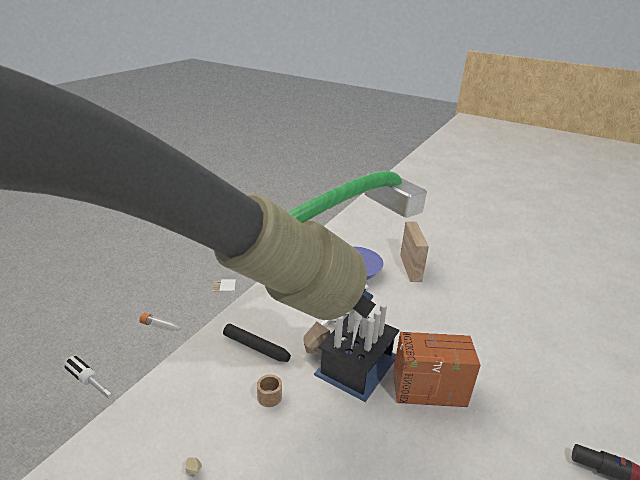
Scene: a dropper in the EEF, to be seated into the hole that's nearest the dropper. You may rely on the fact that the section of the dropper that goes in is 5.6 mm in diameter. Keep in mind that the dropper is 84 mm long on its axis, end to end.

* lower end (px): (351, 348)
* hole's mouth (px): (349, 351)
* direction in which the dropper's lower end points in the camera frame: [-0.13, 0.88, 0.47]
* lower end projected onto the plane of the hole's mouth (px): (351, 349)
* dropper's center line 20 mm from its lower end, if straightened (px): (353, 335)

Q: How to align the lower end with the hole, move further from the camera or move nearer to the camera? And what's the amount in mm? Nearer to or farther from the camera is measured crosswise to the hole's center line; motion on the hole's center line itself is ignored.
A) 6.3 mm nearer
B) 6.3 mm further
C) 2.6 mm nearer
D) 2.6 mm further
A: C

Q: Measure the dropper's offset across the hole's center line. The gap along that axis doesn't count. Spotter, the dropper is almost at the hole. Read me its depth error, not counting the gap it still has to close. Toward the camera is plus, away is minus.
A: -2.6 mm

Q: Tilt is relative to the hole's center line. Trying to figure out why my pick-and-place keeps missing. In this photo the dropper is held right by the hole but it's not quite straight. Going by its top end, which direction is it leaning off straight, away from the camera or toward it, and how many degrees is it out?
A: Away from the camera, 4°

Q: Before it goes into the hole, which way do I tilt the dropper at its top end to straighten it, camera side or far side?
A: Camera side

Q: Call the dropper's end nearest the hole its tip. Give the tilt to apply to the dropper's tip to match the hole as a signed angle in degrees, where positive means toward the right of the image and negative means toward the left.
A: +5°

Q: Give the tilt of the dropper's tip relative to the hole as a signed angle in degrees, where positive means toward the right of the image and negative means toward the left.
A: -5°
